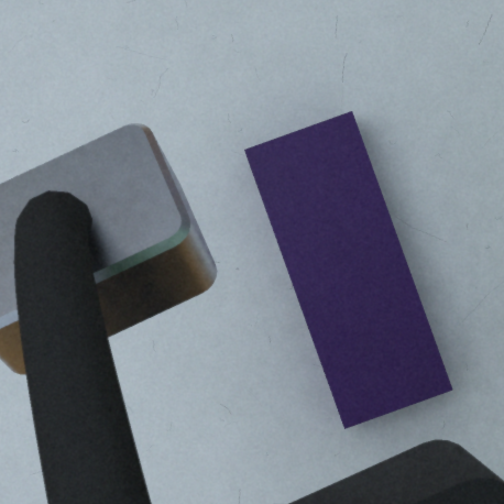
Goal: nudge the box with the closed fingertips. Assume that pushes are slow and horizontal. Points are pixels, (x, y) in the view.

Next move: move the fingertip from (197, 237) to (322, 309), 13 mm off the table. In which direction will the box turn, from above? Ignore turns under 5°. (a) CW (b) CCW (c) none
b

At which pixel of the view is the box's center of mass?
(347, 270)
